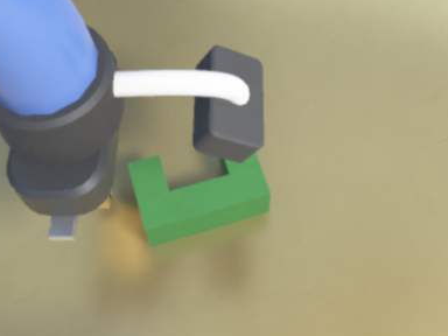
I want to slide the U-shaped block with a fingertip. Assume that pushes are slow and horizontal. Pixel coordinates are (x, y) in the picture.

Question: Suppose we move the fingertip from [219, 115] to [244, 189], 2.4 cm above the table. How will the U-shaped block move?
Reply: It slides, and turns clockwise by about 40° (seen from above).
